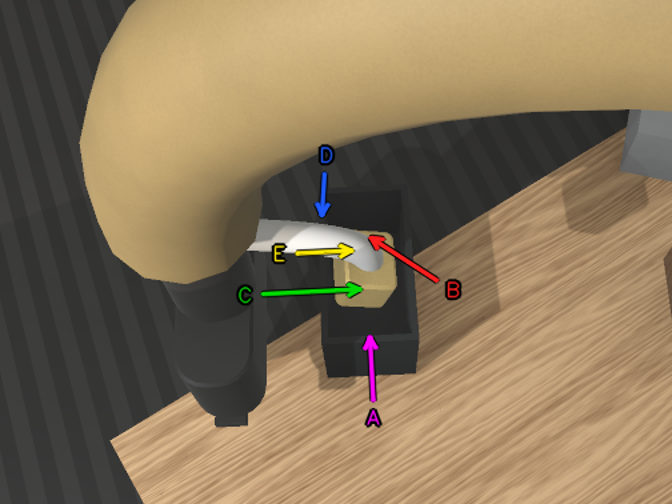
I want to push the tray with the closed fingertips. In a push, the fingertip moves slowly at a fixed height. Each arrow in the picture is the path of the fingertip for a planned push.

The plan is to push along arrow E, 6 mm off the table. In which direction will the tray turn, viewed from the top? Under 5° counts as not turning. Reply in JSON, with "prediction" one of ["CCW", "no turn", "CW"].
{"prediction": "CW"}
